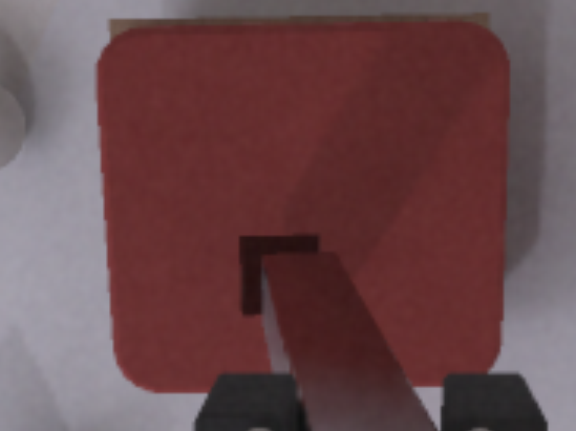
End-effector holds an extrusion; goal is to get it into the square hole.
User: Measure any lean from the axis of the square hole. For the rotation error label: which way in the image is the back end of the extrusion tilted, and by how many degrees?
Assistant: Right, 4°

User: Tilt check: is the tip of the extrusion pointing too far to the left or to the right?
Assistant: left

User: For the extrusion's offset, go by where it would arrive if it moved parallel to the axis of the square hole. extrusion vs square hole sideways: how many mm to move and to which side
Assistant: 3.7 mm, left
